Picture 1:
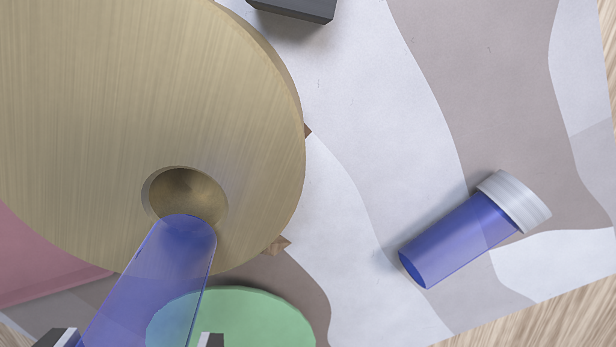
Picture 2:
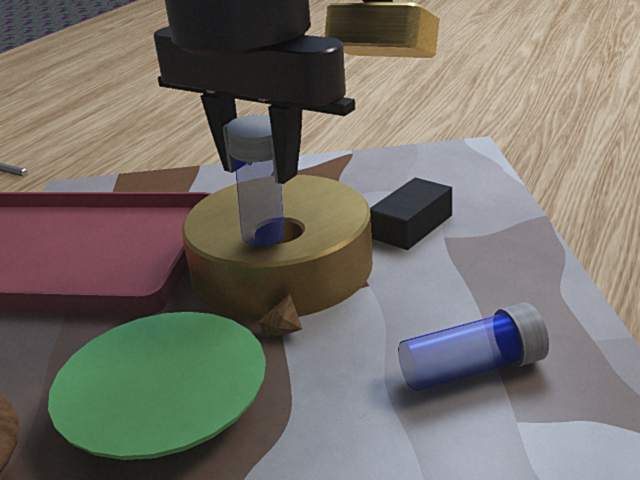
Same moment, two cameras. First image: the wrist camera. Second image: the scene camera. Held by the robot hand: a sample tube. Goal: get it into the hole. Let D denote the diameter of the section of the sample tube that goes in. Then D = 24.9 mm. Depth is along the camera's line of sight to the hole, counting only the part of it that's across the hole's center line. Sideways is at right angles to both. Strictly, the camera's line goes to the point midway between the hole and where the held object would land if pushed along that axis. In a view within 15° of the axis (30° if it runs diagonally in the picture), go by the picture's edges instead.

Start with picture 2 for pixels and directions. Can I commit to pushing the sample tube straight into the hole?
Not yet. Tilt the sample tube's rear end 3 deg to the left and 3 deg further from the camera, pivoting on its tip. Move the sample tube 9.2 mm to the right and 10.3 mm further from the camera. Then slide it straight in.
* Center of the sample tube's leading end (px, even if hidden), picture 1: x=184, y=238
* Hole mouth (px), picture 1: x=185, y=204
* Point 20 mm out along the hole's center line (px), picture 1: x=161, y=238
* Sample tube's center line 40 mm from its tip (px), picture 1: x=139, y=339
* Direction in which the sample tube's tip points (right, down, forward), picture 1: [-0.11, -0.43, 0.89]
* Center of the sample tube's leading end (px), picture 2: x=262, y=236
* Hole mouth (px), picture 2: x=278, y=230
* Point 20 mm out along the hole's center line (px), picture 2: x=274, y=200
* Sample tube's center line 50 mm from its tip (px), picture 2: x=257, y=158
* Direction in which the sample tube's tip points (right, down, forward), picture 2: [0.02, 0.84, 0.54]
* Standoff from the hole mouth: 3.2 mm
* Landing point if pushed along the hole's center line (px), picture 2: x=263, y=240
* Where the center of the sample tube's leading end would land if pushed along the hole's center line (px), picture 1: x=187, y=233
